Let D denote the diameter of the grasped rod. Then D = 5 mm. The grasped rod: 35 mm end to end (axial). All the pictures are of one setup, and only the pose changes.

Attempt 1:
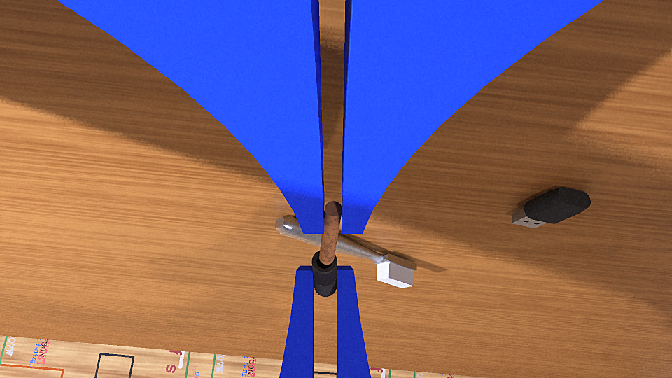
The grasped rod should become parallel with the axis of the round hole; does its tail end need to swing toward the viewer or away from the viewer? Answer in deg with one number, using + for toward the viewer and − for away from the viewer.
3
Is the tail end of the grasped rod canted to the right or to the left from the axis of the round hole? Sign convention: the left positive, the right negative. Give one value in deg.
-4
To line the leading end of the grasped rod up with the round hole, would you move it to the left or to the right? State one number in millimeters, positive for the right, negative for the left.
-1
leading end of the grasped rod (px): (326, 257)
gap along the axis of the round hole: 1 mm

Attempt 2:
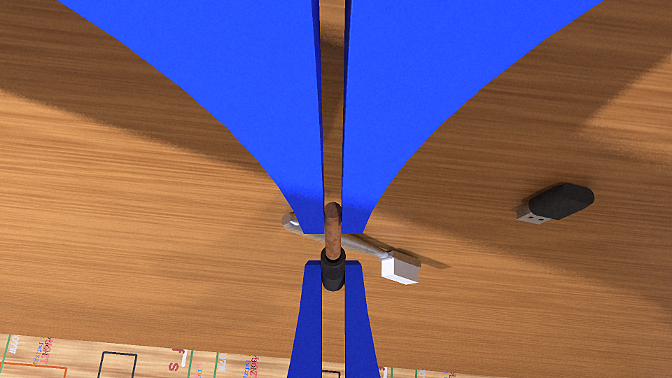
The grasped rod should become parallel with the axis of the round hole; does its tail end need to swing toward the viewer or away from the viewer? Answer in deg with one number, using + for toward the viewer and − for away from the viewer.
0
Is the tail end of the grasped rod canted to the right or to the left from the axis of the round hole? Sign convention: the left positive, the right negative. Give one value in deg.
0
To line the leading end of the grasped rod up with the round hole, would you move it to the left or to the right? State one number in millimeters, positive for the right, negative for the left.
0
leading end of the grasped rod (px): (333, 252)
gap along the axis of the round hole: 3 mm

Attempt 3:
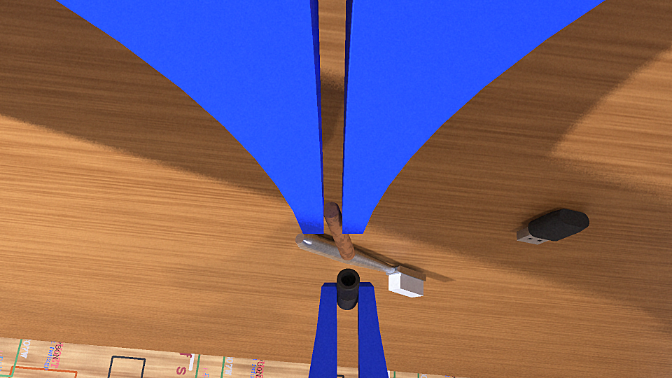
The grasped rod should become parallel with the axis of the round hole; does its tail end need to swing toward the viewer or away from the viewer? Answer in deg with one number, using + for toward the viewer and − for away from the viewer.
0
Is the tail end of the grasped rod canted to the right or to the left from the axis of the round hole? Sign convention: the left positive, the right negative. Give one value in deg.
9
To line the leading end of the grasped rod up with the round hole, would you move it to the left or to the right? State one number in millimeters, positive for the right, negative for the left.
1
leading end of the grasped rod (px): (347, 253)
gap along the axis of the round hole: 25 mm

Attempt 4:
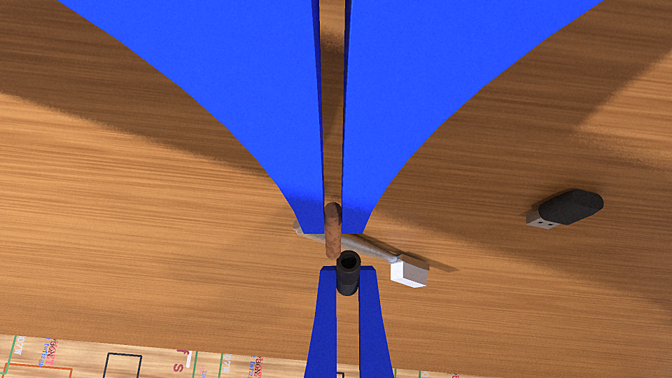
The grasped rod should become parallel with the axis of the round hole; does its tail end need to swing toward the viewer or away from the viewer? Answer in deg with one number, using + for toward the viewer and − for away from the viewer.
0
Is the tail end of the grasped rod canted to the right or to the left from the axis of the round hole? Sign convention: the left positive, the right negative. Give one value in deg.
0
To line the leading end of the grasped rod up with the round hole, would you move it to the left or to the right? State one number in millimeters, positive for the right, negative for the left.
5
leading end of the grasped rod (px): (333, 252)
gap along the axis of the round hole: 7 mm

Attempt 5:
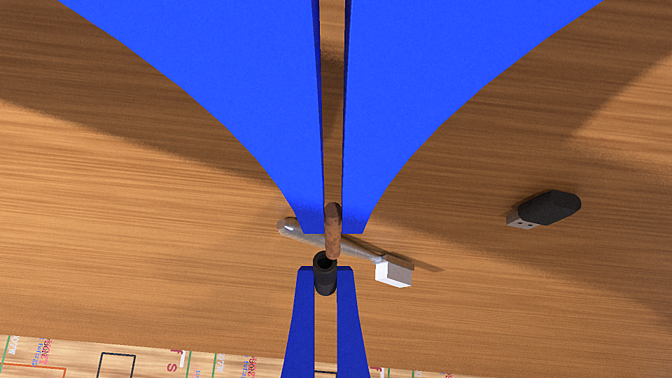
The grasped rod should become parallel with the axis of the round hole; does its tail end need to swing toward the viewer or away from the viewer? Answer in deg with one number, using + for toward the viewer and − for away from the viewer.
0
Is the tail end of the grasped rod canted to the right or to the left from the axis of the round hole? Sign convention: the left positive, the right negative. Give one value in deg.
0
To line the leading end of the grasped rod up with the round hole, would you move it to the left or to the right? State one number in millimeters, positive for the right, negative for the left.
-3
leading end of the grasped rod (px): (332, 252)
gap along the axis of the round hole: 9 mm

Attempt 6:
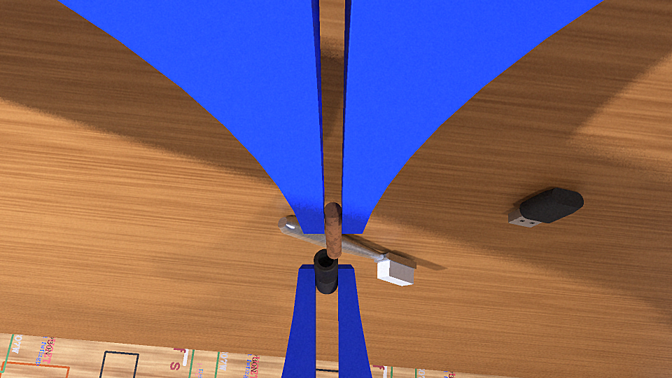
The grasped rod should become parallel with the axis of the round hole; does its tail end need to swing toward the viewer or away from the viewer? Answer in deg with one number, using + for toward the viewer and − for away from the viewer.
0
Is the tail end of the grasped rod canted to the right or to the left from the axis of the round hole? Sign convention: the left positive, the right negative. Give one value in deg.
0
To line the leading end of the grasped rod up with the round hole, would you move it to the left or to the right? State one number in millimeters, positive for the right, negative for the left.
-3
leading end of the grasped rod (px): (334, 252)
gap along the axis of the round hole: 8 mm
